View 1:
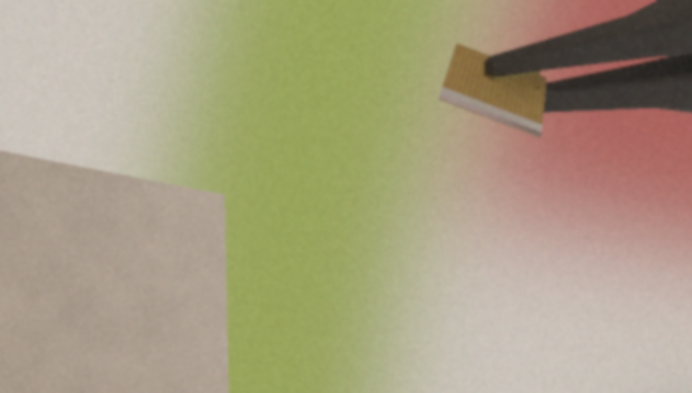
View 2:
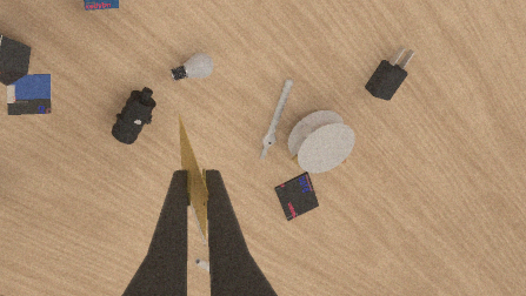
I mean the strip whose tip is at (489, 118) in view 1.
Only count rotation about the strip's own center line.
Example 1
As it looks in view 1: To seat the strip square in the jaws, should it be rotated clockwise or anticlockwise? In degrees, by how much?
anticlockwise, 18 degrees
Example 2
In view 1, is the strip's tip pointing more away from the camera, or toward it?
toward
